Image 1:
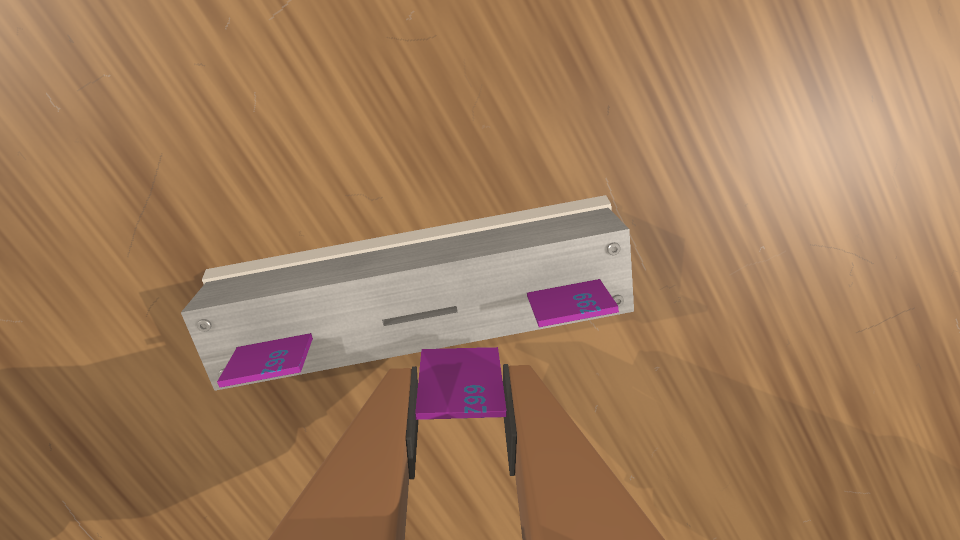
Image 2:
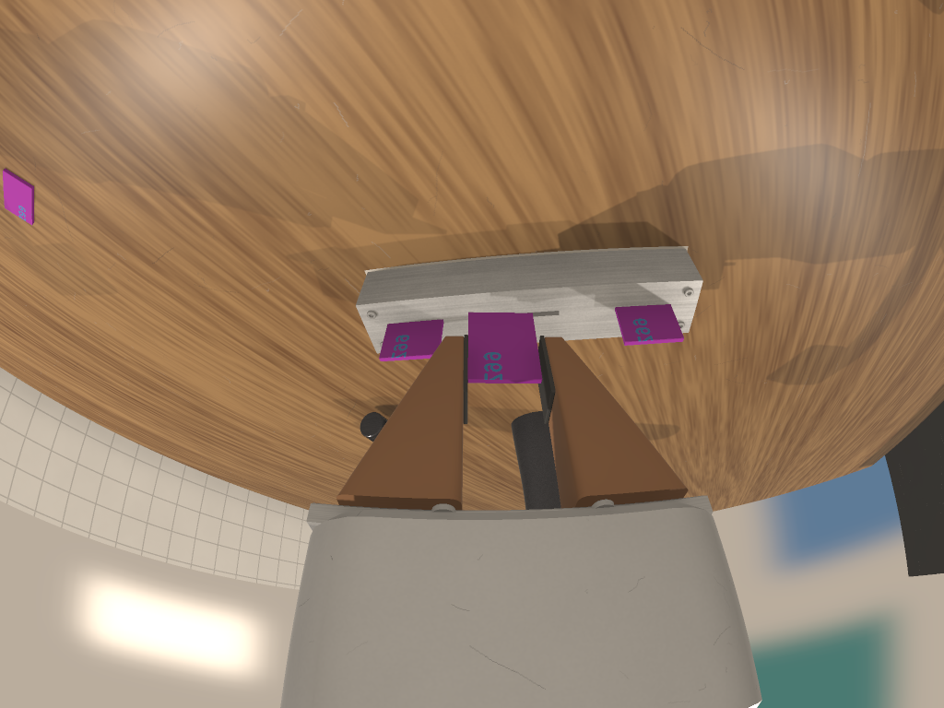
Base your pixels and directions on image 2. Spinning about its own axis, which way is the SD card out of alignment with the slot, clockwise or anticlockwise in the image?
It's out clockwise.

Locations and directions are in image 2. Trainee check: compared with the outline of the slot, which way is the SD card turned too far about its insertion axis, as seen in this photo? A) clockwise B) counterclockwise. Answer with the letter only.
A

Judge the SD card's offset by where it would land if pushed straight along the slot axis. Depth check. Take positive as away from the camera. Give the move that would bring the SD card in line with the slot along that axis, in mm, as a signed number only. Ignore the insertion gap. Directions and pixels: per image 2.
+9.4

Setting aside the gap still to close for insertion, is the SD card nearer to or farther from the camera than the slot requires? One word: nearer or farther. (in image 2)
nearer

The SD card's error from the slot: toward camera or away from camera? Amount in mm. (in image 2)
Toward camera, 9.4 mm.

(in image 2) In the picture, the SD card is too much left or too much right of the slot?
Too much left

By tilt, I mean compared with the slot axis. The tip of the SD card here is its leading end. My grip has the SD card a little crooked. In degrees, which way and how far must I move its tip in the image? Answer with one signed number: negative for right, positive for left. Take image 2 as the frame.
-3°
